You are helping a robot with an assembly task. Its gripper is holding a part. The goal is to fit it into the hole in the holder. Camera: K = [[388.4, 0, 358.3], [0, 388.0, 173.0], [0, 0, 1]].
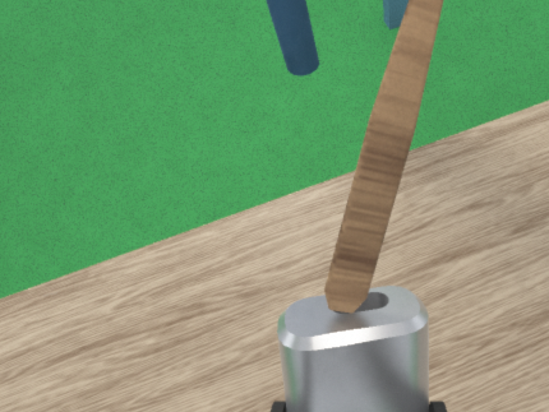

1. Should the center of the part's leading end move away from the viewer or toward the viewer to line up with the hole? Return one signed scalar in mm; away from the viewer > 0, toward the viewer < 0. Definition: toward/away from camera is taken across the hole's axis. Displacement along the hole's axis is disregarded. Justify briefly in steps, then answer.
Leading end at (341, 309), hole at (359, 302)
Gap along the axis ≈ 1.1 mm
Pushed straight in, it lands at (341, 313)
Its miss has a component of 9.8 px toward the viewer
Scale that way ≈ 2.59 px/mm
Offset = 9.8 / 2.59 = 3.8 mm
So: 3.8
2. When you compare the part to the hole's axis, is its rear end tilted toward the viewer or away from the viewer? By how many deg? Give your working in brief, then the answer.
If it were straight, the part would be seen about 56° from end-on
It's seen about 61° from end-on
Its rear end leans 61 - 56 = 5° away from the viewer, so its leading end points toward the viewer
So: 5° away
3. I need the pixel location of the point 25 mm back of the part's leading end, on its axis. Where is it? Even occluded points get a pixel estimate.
(370, 203)
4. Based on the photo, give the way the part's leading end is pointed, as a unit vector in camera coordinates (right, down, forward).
[-0.25, 0.95, 0.16]
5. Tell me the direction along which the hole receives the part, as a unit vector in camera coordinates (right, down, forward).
[0.05, 0.96, 0.26]
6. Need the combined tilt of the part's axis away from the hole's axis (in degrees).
18
